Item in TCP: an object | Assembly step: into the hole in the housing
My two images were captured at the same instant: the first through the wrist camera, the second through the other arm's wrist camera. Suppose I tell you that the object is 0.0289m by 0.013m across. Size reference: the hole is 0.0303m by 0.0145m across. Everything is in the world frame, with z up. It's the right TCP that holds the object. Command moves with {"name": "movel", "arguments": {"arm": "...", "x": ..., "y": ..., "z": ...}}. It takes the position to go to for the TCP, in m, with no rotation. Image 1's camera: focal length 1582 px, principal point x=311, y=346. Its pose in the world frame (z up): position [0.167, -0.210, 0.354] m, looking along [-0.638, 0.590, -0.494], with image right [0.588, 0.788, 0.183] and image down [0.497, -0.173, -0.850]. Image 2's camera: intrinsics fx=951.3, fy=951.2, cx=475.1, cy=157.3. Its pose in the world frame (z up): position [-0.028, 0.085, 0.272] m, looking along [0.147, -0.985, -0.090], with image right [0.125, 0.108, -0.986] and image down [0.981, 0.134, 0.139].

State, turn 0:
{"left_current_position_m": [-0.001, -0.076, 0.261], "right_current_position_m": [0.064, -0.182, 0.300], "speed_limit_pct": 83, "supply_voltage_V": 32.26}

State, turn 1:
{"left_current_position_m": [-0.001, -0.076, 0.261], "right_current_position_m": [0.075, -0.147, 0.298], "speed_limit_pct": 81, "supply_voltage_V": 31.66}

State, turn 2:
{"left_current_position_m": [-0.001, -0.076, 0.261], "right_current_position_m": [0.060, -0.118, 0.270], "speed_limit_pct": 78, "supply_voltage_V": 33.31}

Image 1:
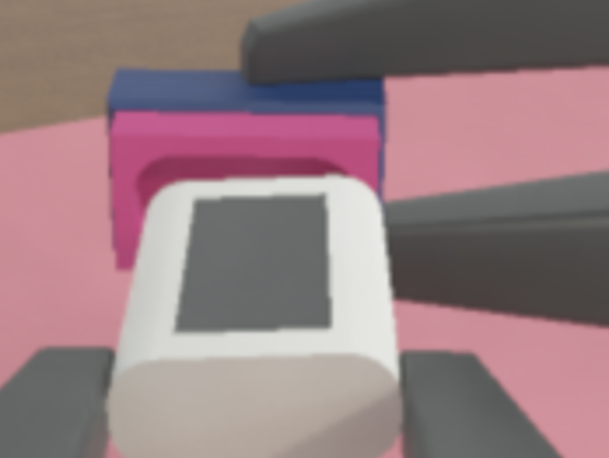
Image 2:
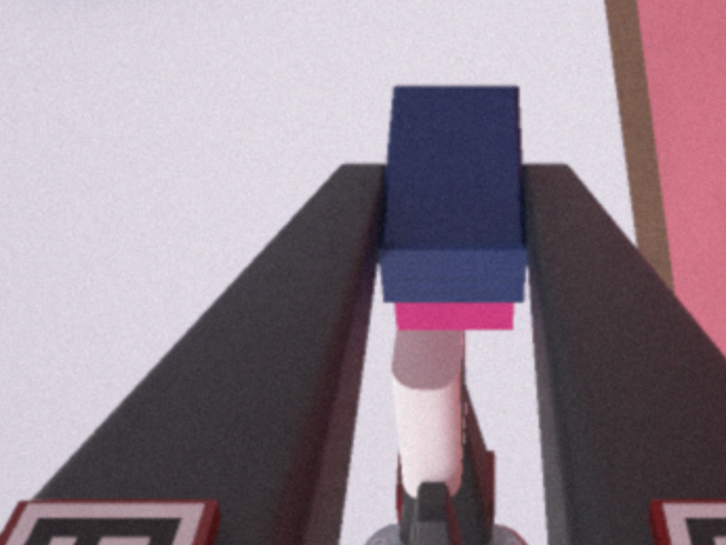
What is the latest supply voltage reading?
33.31 V
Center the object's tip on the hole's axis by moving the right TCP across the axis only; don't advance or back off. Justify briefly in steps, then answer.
Now at [0.060, -0.118, 0.270]
Move by [-0.001, -0.002, -0.006]
x: 0.060 - 0.001 = 0.059
y: -0.118 - 0.002 = -0.120
z: 0.270 - 0.006 = 0.264
=> {"name": "movel", "arguments": {"arm": "right", "x": 0.059, "y": -0.120, "z": 0.264}}
